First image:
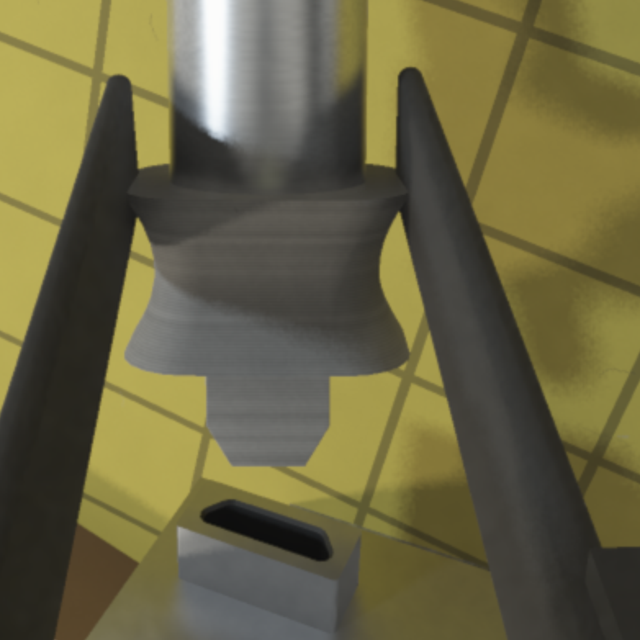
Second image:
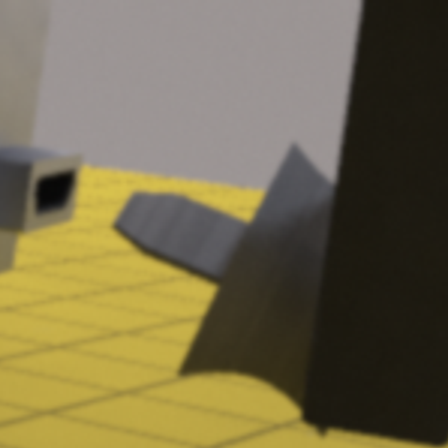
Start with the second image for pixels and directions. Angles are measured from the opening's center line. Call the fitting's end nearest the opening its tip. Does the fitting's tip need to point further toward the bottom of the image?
Yes
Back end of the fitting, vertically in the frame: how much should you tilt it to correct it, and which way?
15°, up
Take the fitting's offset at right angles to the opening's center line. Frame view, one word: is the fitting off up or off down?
down
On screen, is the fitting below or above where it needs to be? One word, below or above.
below
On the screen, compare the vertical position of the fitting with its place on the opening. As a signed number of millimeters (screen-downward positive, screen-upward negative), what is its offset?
+1.4 mm
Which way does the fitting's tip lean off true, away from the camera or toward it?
Toward
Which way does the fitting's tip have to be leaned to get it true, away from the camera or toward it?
Away
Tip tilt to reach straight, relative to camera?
10° away from the camera.
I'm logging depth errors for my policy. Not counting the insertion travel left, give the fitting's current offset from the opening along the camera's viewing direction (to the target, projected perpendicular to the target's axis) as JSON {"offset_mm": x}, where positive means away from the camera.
{"offset_mm": 1.0}
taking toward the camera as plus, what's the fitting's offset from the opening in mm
-1.0 mm
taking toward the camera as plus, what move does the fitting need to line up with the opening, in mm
+1.0 mm
